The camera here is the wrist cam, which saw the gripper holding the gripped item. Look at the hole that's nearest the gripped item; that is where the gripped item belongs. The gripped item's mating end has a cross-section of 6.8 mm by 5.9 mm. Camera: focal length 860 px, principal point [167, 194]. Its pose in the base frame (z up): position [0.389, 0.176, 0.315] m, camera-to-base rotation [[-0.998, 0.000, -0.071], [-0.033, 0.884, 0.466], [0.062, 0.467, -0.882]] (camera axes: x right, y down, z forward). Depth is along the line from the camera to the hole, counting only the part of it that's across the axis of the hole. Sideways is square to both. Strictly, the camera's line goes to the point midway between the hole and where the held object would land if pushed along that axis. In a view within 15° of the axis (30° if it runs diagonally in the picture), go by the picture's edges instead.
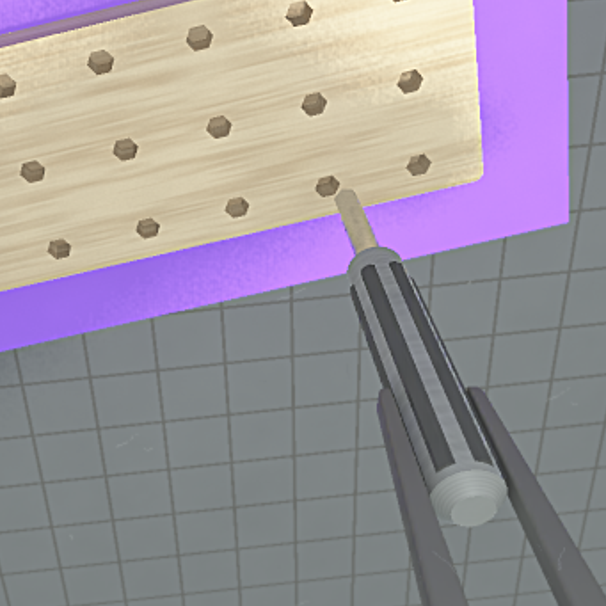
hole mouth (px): [327, 186]
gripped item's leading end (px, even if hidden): [345, 197]
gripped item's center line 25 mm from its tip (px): [365, 246]
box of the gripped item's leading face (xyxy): [335, 189, 355, 205]
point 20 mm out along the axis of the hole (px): [343, 219]
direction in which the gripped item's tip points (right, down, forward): [-0.03, -0.50, 0.86]
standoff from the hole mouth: 12.0 mm
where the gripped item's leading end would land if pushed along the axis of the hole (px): [335, 178]
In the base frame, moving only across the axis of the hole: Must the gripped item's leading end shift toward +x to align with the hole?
yes
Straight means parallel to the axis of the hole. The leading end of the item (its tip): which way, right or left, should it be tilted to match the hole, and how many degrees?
Left, 3°
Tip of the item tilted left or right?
Right
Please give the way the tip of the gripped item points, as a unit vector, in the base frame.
[-0.03, -0.04, -1.00]
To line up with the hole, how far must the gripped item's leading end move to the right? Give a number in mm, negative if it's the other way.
-3.2
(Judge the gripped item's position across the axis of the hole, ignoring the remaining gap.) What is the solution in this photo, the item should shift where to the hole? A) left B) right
A
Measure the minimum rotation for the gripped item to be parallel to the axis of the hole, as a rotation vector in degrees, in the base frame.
[2, -2, 0]
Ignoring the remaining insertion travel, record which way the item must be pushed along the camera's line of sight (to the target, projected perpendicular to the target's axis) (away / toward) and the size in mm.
Away, 1.2 mm
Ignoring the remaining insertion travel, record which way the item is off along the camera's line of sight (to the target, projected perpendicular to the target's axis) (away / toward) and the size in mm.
Toward, 1.2 mm
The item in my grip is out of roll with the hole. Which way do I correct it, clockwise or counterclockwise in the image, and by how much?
Counterclockwise, by 12°.
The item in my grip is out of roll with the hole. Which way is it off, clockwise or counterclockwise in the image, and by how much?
Clockwise, by 12°.
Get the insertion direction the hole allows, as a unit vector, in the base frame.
[0.00, 0.00, -1.00]
